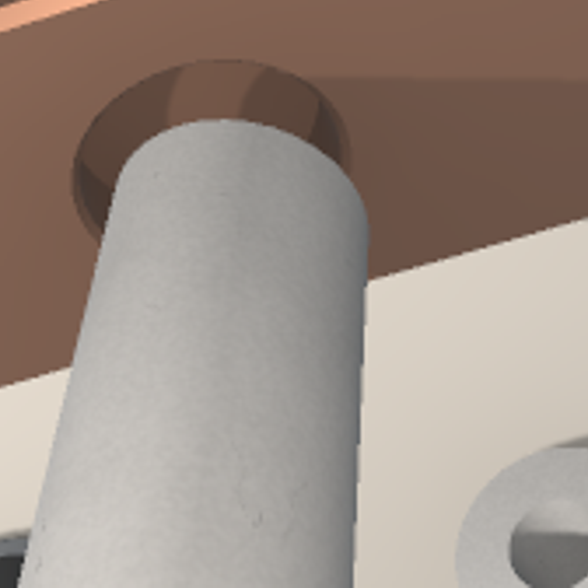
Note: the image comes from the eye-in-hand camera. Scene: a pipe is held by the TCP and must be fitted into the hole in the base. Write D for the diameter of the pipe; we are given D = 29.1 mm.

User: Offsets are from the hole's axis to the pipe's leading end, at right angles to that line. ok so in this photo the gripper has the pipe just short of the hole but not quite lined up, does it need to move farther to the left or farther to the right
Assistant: farther to the left
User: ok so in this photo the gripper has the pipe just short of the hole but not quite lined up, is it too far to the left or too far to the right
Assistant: too far to the right
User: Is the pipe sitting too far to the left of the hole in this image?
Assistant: No
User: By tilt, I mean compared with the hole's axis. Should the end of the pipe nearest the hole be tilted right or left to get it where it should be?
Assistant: left
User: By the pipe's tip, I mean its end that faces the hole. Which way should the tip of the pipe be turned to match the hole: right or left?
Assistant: Left
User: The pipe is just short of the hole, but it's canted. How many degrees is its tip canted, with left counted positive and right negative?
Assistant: -17°
